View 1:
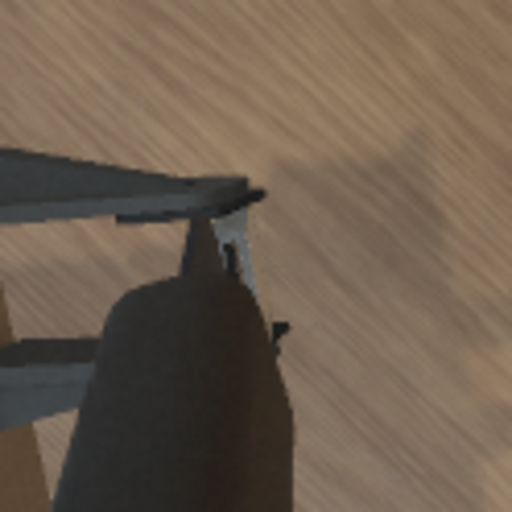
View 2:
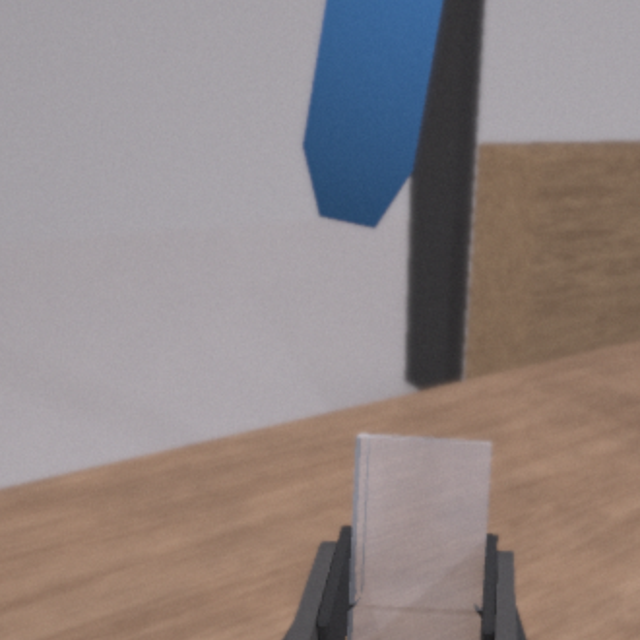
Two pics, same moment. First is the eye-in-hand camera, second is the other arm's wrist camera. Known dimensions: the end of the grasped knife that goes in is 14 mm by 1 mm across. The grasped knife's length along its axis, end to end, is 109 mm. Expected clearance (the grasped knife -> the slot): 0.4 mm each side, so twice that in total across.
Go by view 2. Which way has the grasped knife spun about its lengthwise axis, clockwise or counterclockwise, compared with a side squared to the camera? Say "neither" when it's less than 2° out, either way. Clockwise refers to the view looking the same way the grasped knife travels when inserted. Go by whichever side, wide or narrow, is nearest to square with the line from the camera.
clockwise
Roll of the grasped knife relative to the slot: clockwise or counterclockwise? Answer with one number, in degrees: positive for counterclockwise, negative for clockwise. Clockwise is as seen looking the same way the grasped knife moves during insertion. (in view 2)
6
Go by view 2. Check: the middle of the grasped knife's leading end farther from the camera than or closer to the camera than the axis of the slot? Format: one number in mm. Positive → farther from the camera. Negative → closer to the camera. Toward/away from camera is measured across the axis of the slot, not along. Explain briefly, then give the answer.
View 2: leading end at [347, 222], slot at [425, 439]
View 1: leading end at [218, 250], slot at [240, 299]
Let g be the gap along the axis, d the offset away from view 2's camera, and s the offset to the right in view 2
s ≈ -11.3 mm
In view 2 it looks 27.2 mm out along the axis: 1.0 g + 0.1 d + 0.01 s = 27.2
In view 1 it looks -3.2 mm across the axis (right is positive): 0.91 d + 0.42 s = -3.2
Solving: g = 27.1 mm, d = 1.7 mm
Final answer: 1.7
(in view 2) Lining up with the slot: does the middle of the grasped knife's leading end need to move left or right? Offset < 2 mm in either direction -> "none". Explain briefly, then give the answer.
Leading end at [347, 222], slot at [425, 439]
Gap along the axis ≈ 27.3 mm
Pushed straight in, it lands at [338, 433]
Its miss has a component of 86.9 px left
Scale that way ≈ 7.68 px/mm
Offset = 86.9 / 7.68 = 11.3 mm
Final answer: right
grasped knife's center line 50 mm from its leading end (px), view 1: [191, 438]
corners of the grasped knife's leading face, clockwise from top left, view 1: [206, 221], [210, 220], [229, 280], [225, 281]
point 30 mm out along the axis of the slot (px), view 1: [232, 357]
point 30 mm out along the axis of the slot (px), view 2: [437, 206]
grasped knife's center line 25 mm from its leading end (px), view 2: [381, 21]
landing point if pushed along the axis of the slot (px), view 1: [227, 210]
